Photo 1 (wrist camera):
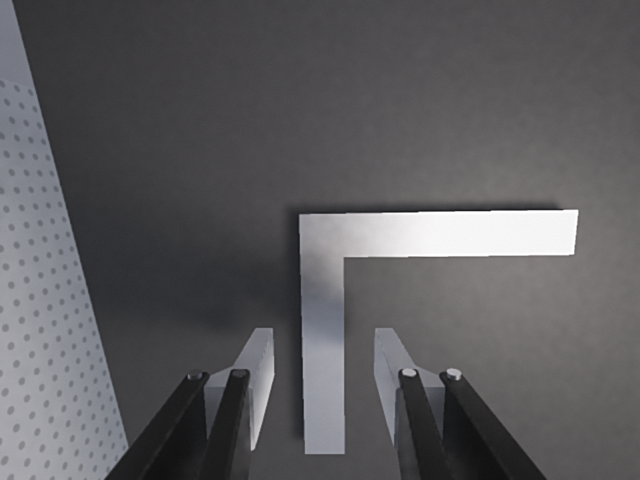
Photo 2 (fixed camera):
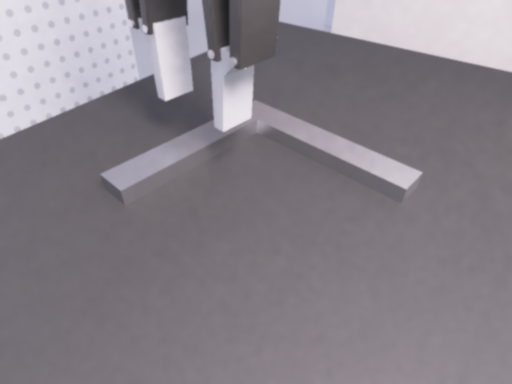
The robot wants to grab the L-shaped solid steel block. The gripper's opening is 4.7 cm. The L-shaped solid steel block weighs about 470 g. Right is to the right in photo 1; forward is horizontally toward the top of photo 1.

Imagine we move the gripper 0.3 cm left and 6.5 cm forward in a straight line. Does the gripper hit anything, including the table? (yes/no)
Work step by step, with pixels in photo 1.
Path of the gripper's tip: [323, 351] to [317, 213]
Height above the table: 3.2 cm to 3.2 cm
Nothing is in the way.
Answer: no
